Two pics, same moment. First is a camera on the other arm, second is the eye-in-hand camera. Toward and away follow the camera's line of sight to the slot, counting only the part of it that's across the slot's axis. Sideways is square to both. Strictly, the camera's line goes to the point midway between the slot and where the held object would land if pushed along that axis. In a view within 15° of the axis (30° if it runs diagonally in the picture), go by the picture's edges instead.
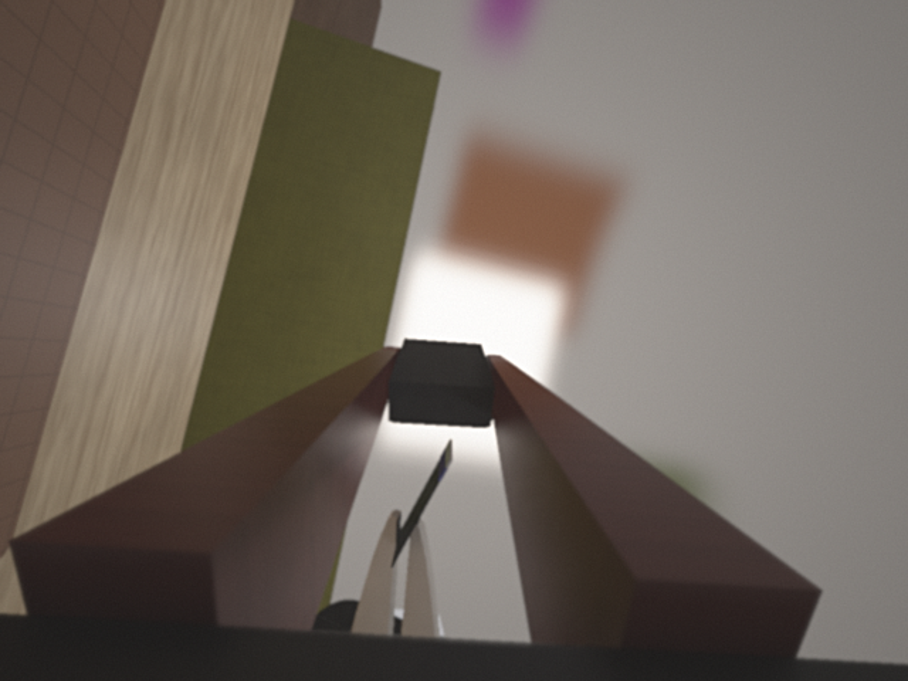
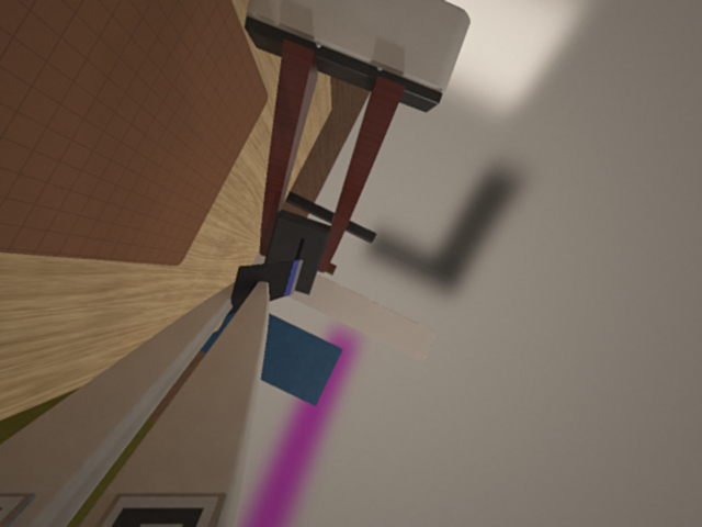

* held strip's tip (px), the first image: (451,448)
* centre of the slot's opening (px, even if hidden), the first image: (445,401)
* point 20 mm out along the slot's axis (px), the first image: (441,446)
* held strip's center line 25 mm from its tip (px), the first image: (423,498)
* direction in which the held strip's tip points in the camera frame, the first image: [0.47, -0.88, -0.11]
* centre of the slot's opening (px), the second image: (298,253)
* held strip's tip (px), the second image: (297,277)
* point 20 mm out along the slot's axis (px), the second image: (293,265)
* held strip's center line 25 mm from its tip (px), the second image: (272,282)
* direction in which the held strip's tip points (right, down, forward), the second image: [0.30, -0.06, 0.95]
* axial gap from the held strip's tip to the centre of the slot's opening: 23.6 mm
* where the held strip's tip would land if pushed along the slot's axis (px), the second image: (302,262)
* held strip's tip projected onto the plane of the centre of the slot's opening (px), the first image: (456,396)
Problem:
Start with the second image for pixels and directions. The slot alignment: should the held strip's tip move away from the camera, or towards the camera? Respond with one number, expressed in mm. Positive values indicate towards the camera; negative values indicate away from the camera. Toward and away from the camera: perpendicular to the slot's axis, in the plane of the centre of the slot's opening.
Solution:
4.3
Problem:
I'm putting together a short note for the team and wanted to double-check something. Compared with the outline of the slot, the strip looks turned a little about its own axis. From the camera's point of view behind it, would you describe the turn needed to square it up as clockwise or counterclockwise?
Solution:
Clockwise
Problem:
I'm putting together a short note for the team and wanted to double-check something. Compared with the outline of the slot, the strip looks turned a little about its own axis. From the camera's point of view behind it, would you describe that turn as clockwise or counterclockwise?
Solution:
Counterclockwise
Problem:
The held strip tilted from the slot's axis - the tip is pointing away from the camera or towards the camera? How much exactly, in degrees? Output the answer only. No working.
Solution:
7.0° away
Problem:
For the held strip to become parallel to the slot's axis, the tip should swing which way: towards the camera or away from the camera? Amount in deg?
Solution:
7.0° towards
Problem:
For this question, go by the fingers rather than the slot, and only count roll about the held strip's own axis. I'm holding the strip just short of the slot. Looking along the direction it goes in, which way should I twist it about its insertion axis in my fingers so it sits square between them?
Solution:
Counterclockwise
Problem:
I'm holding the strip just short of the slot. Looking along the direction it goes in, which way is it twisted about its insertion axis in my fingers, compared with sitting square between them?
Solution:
Clockwise
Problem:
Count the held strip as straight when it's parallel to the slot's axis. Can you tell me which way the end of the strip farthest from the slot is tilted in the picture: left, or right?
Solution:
Left
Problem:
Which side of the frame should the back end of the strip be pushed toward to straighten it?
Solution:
Right
